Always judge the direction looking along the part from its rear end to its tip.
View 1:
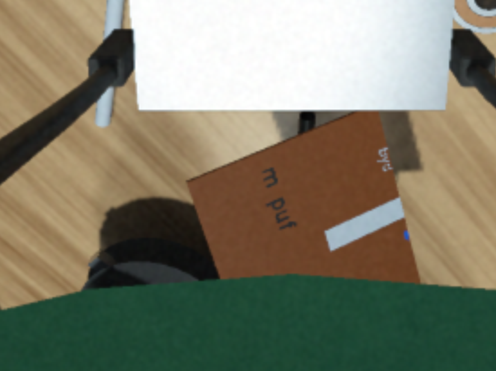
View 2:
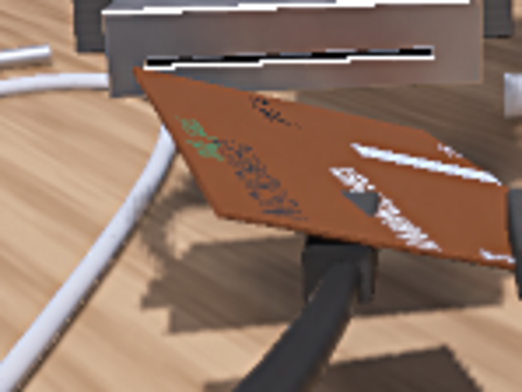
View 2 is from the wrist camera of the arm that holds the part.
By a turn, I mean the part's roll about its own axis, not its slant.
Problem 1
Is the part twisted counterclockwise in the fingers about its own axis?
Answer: no
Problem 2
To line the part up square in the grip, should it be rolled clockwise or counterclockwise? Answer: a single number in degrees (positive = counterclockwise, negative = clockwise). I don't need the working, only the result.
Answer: 18
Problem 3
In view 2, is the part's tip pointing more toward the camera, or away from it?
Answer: away
